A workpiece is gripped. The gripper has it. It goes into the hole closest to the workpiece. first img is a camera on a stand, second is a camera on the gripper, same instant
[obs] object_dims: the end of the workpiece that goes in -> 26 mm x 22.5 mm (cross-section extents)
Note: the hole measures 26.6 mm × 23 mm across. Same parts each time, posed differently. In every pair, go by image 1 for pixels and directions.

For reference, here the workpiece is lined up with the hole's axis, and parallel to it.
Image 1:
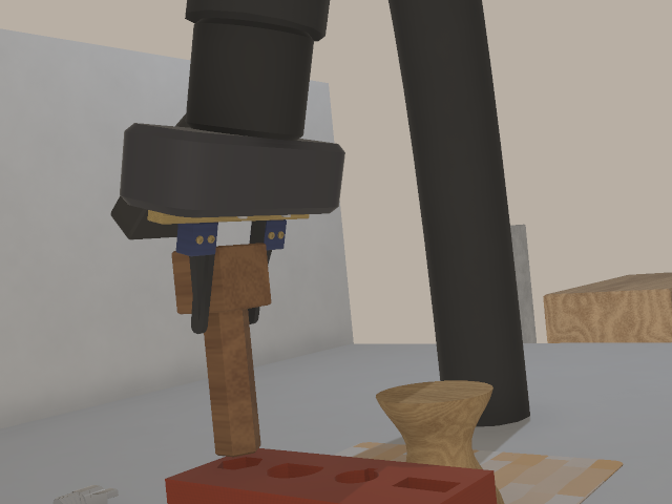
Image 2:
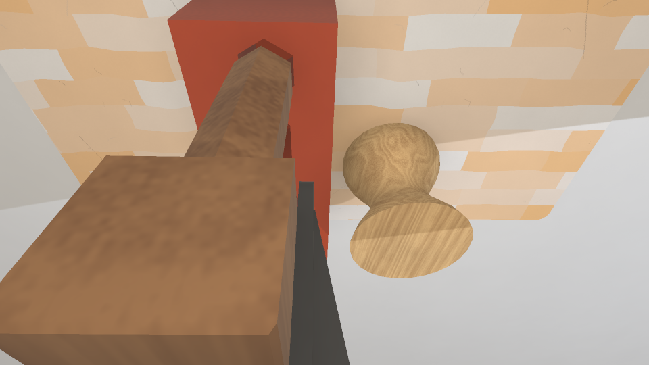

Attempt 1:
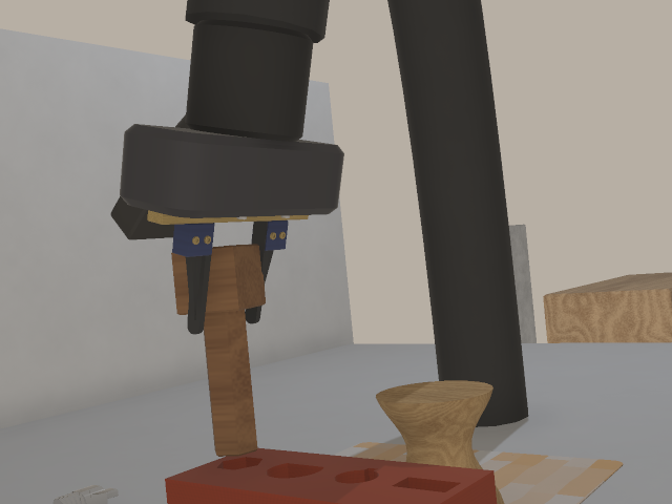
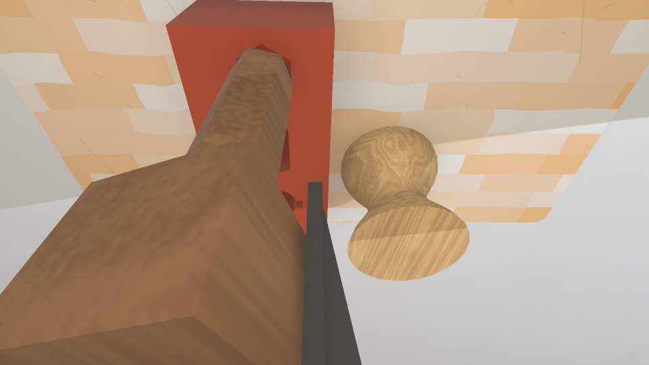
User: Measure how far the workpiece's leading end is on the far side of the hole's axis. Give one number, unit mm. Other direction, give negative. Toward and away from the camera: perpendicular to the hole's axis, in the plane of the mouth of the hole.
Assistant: 2
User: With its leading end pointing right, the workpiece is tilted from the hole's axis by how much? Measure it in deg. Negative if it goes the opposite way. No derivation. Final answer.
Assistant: 0
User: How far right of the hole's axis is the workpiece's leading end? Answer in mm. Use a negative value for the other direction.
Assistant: -1
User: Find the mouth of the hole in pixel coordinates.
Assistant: [239, 463]

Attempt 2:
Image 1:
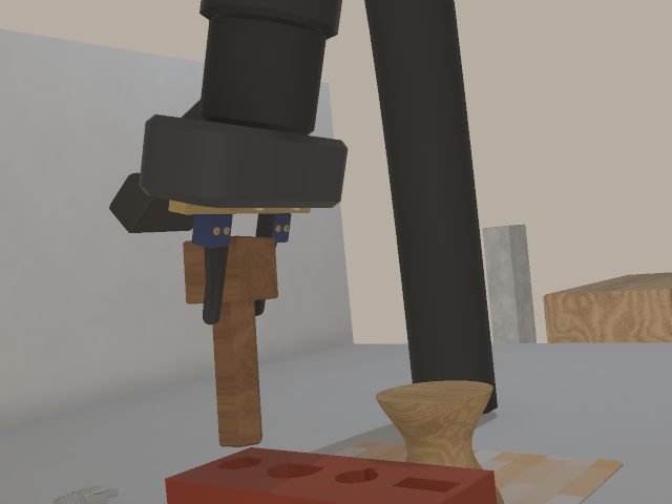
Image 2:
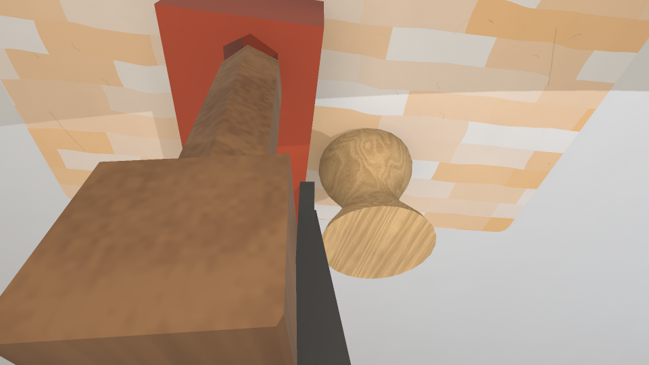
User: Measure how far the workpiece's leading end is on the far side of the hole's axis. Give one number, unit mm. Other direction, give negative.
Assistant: 2
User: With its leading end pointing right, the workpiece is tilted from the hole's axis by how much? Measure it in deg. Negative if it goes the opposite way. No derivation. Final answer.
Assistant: -2
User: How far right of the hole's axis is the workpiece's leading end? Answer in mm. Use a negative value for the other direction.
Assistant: 2
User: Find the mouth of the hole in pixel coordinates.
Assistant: [239, 463]

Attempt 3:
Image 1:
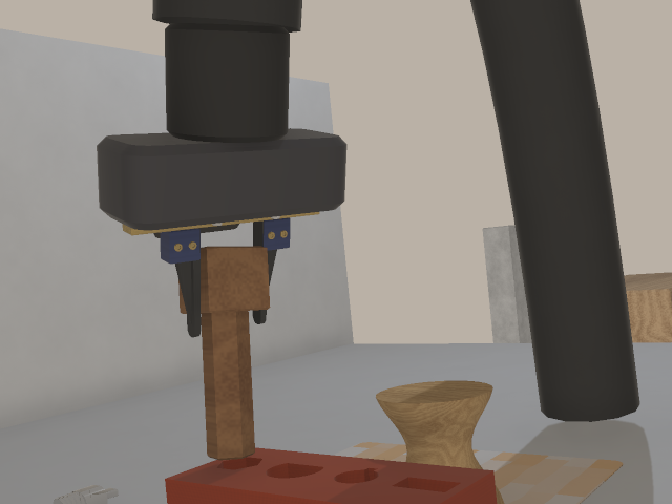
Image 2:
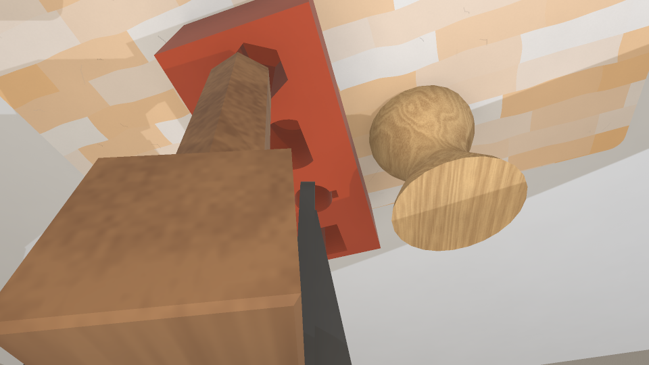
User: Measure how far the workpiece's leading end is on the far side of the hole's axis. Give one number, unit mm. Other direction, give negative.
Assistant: -4
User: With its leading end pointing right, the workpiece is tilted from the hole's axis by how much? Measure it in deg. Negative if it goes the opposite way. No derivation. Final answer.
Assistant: -3
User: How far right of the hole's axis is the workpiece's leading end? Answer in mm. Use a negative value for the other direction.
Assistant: -4
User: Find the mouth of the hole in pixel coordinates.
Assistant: [239, 463]
